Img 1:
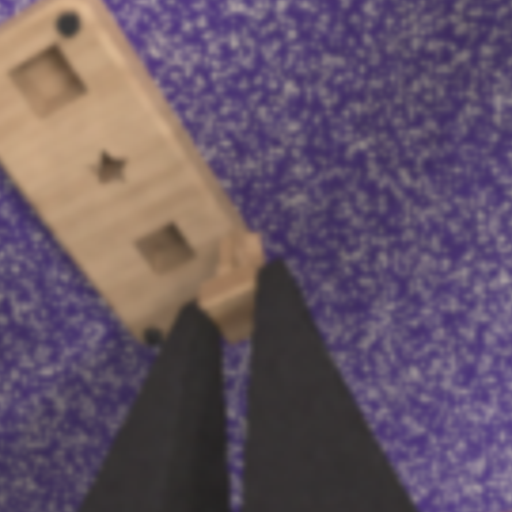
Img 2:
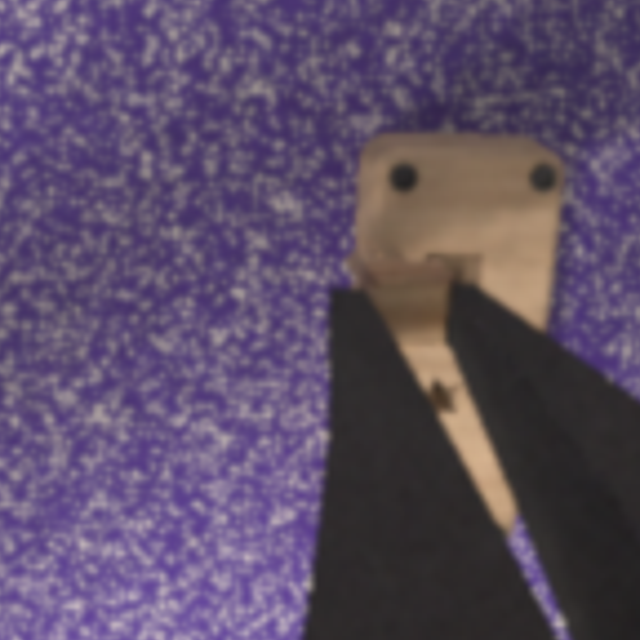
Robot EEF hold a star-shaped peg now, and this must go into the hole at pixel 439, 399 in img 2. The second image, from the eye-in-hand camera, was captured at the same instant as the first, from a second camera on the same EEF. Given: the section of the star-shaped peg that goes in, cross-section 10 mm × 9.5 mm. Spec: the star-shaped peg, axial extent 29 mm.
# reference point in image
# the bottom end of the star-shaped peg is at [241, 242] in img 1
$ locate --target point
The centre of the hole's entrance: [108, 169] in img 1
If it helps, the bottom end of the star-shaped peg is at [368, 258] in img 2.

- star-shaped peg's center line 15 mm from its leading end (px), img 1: [241, 278]
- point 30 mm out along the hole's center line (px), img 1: [97, 238]
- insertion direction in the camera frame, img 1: [-0.05, -0.51, 0.86]
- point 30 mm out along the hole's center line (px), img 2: [482, 472]
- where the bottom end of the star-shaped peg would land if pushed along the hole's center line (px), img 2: [365, 254]
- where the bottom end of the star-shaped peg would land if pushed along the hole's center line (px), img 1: [240, 236]

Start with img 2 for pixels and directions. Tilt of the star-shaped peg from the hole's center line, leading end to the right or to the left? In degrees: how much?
3.0 degrees left

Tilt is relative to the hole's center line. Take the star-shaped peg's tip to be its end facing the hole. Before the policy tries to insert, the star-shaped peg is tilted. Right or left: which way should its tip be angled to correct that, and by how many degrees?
Right, 3.0 degrees

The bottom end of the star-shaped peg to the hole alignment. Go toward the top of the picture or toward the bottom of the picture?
down

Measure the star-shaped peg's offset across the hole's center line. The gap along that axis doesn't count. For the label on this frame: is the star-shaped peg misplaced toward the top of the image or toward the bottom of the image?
Top

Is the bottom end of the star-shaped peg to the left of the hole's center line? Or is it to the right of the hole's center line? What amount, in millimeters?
17.8 mm left

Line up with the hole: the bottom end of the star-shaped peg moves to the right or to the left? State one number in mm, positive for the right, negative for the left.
17.8

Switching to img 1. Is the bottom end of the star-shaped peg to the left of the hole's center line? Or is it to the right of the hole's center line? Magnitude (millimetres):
32.2 mm right
